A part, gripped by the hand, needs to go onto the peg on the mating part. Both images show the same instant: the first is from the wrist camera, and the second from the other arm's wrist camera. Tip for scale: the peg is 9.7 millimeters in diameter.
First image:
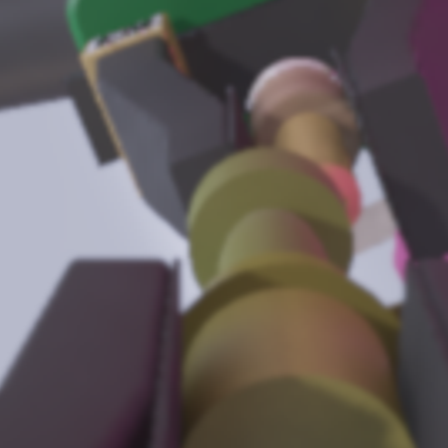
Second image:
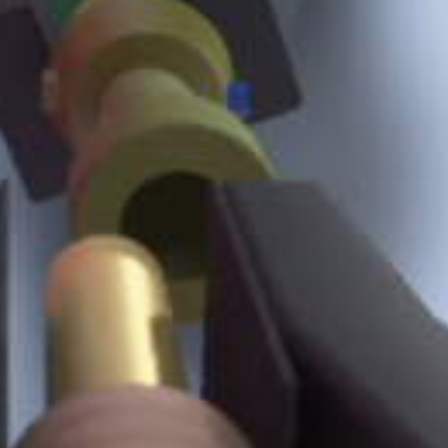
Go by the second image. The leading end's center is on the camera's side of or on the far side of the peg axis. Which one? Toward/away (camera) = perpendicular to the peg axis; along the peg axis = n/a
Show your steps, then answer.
The second image: leading end at (177, 227), peg at (103, 283)
The first image: leading end at (268, 224), peg at (324, 207)
Let g be the gap along the axis, d the offset away from the second image's camera, and s the offset to the right in the second image
s ≈ 6.9 mm
In the second image it looks 4.0 mm out along the axis: 0.37 g - 0.93 d + 0.07 s = 4.0
In the first image it looks 0.3 mm out along the axis: 0.27 g + 0.96 d - 0.1 s = 0.3
Solving: g = 7.1 mm, d = -1.0 mm
Answer: Camera's side

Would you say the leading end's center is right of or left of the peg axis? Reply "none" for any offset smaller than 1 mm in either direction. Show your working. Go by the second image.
Leading end at (177, 227), peg at (103, 283)
Gap along the axis ≈ 7.1 mm
Pushed straight on, it lands at (185, 256)
Its miss has a component of 85.9 px right
Scale that way ≈ 12.49 px/mm
Offset = 85.9 / 12.49 = 6.9 mm
Answer: Right
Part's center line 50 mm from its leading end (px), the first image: (286, 385)
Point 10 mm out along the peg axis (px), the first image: (330, 229)
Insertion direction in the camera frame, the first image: [0.00, -0.33, 0.95]
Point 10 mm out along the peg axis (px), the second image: (98, 241)
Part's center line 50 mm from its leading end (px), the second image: (139, 85)
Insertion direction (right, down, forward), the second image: [0.00, 0.32, -0.95]
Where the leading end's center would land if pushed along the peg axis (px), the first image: (266, 208)
